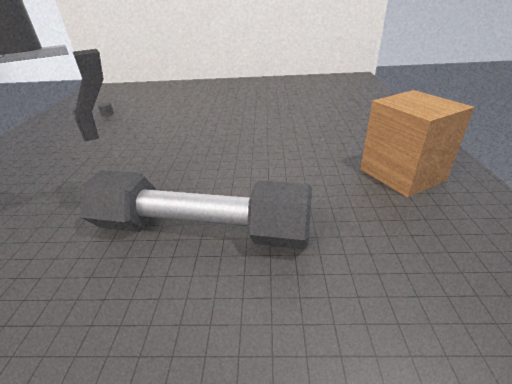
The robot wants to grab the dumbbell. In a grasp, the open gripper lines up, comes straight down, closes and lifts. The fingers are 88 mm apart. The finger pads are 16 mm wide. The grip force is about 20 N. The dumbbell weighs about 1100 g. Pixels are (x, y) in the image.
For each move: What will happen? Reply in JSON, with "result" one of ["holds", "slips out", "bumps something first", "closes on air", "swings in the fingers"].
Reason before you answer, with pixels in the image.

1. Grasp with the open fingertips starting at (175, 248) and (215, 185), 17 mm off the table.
Way in: clear.
The fingers overlap it by 18 mm from their tips.
Width at the pads: 24 mm
Once gripped, the pads press on it head-on.
Weight: about 1100 g
Center of mass: (196, 207), 1 mm horizontally from the middle of where it's gripped
The pads can hold that.
Answer: {"result": "holds"}
